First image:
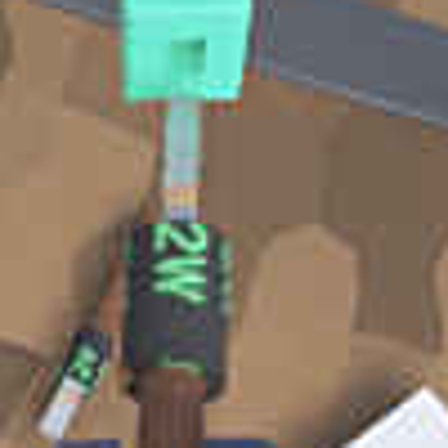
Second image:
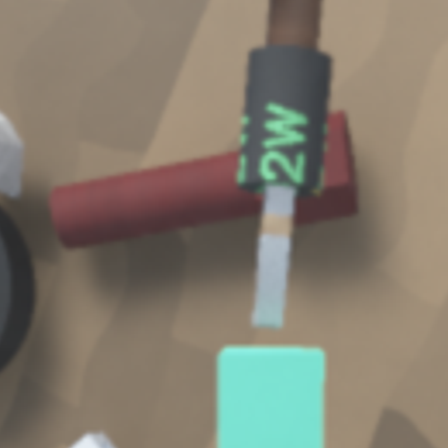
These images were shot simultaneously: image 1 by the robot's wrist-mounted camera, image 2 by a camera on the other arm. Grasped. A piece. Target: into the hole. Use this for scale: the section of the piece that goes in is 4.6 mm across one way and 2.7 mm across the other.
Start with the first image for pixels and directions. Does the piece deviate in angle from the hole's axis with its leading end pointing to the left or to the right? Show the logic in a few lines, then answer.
Leading end at (183, 108)
30 mm back along its center line: (170, 428)
If it were straight, that would be at (201, 429)
The difference has a component of 30.7 px to the left
At about 12.62 px/mm, that's 30.7 / 12.62 = 2.4 mm
Its rear end leans asin(2.4 / 30) = 5° that way, so its leading end points to the right
=> Right
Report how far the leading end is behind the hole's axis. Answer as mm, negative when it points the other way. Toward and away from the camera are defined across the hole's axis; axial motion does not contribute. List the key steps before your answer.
The first image: leading end at (183, 108), hole at (184, 58)
The second image: leading end at (267, 326), hole at (268, 350)
Let g be the gap along the axis, d the offset away from the first image's camera, and s the offset to the right in the first image
s ≈ -0.3 mm
In the first image it looks 4.1 mm out along the axis: 0.79 g + 0.61 d = 4.1
In the second image it looks 2.4 mm out along the axis: 1.0 g - 0.03 d + 0.01 s = 2.4
Solving: g = 2.5 mm, d = 3.5 mm
=> 3.5
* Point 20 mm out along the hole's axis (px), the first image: (196, 267)
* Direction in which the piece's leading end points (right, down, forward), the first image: [0.05, -0.95, 0.32]
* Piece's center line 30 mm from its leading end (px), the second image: (294, 16)
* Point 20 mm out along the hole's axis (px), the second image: (270, 142)
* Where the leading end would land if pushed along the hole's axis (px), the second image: (267, 352)
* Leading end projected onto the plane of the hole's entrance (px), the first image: (182, 83)
